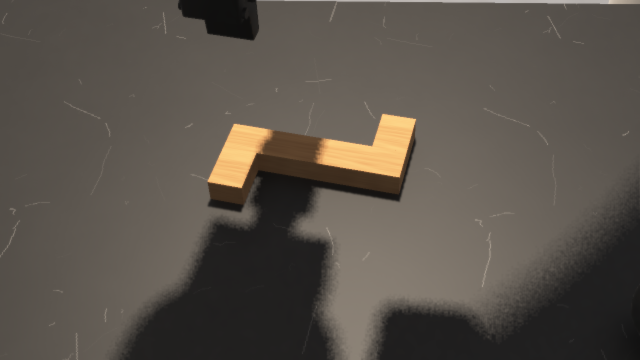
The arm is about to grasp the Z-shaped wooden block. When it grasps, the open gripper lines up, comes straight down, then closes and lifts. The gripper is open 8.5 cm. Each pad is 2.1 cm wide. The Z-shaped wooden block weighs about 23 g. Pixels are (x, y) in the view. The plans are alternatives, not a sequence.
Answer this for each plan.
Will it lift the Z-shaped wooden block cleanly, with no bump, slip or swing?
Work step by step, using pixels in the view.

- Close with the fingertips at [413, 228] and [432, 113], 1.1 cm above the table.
Way in: clear.
The fingers overlap it by 0.2 cm from their tips.
They meet a corner or a slope.
That's too steep for friction to hold.
Answer: No

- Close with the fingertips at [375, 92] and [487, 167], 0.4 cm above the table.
Way in: clear.
The fingers overlap it by 0.9 cm from their tips.
They only catch its edge, so the first finger pushes it aside.
Answer: No

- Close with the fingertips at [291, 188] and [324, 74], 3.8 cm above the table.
Way in: clear.
Between the pads: nothing. They close 2.4 cm short of it.
Answer: No

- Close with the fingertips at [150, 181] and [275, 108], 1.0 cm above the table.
Way in: clear.
The fingers overlap it by 0.4 cm from their tips.
They only catch its edge, so the first finger pushes it aside.
Answer: No

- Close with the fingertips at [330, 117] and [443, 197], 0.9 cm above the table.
Way in: clear.
The fingers overlap it by 0.5 cm from their tips.
Width at the pads: 3.7 cm
Once gripped, the pads press on it about 15° from head-on.
Weight: about 23 g
Center of mass: [314, 158], 3.8 cm horizontally from the middle of where it's gripped
The pads can hold that.
Answer: Yes
